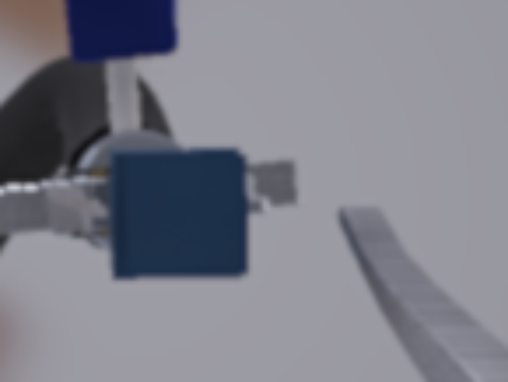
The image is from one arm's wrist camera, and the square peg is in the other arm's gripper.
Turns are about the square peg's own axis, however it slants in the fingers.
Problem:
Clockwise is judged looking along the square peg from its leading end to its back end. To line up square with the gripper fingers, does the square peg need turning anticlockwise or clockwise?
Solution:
anticlockwise

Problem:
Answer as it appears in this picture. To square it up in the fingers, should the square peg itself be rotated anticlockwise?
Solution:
yes

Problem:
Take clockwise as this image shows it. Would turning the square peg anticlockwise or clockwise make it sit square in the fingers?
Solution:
anticlockwise
